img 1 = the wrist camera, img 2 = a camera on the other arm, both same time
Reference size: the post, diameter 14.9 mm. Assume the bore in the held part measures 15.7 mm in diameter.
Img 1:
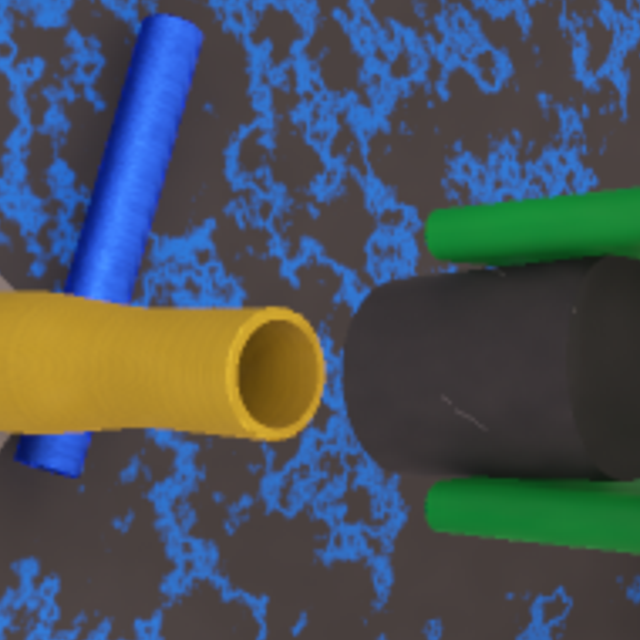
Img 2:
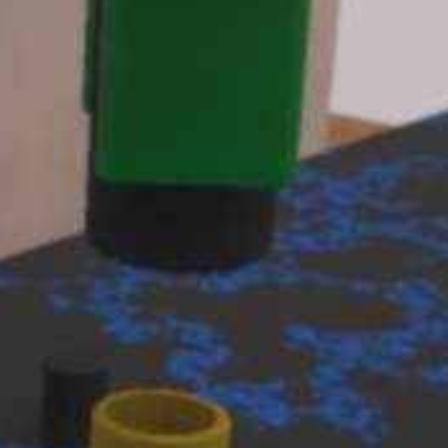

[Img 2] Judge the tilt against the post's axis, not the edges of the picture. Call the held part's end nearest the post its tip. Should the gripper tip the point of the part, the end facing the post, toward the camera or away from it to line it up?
Toward the camera
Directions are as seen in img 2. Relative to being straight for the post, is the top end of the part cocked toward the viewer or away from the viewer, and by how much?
Toward the viewer, 4°
